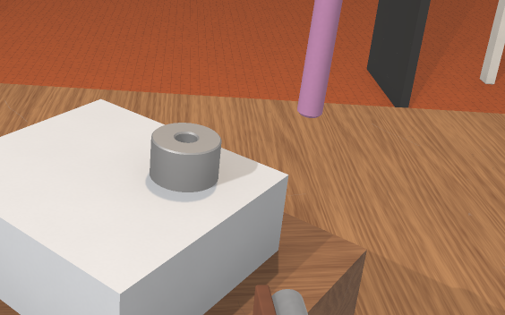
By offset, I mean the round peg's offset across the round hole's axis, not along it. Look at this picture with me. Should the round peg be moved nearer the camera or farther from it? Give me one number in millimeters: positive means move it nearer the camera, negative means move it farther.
-27 mm

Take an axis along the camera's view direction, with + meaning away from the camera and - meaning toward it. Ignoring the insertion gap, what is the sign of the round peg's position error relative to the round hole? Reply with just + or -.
-

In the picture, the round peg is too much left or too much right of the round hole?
Too much right
